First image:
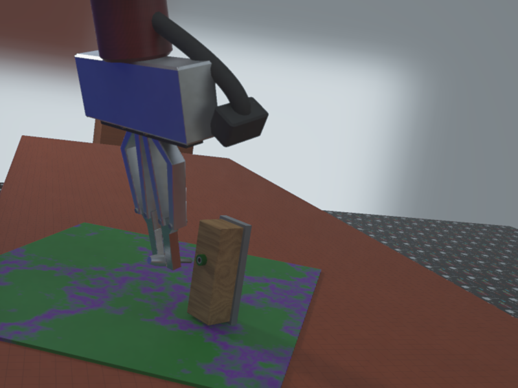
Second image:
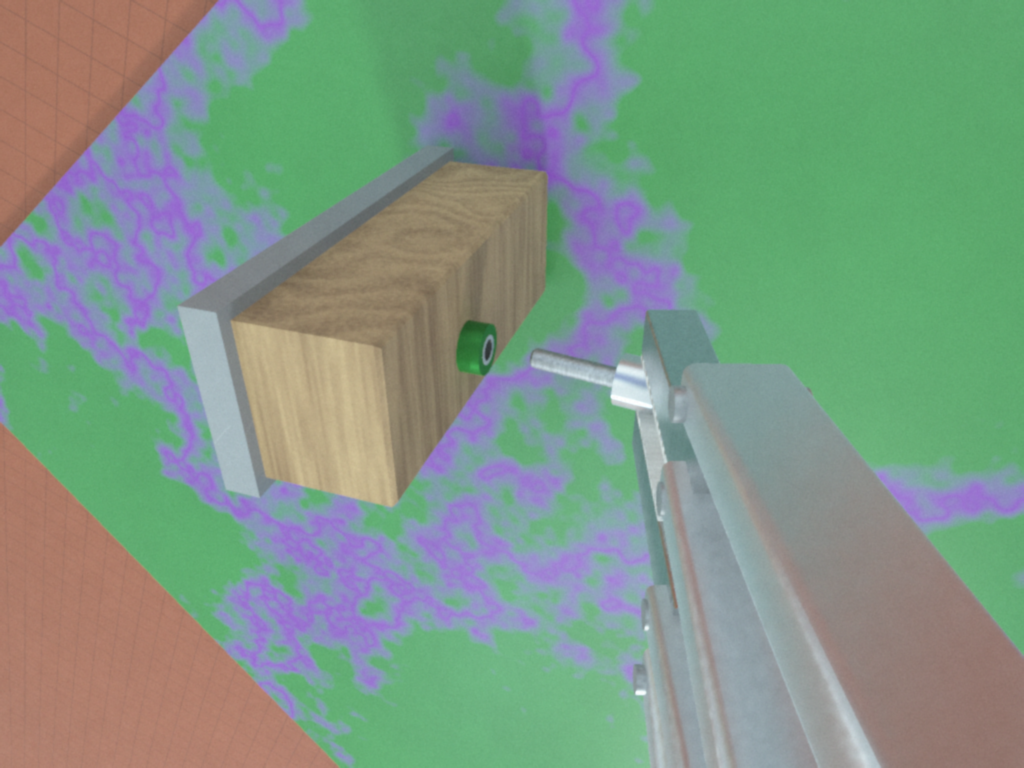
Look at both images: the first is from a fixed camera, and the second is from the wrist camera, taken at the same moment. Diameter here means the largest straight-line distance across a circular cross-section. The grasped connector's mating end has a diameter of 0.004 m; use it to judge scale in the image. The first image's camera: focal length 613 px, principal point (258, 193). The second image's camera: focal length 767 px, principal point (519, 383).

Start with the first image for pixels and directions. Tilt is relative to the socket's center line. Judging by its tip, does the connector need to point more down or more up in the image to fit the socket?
up

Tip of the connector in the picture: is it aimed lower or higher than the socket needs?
lower

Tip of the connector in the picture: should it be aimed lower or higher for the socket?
higher
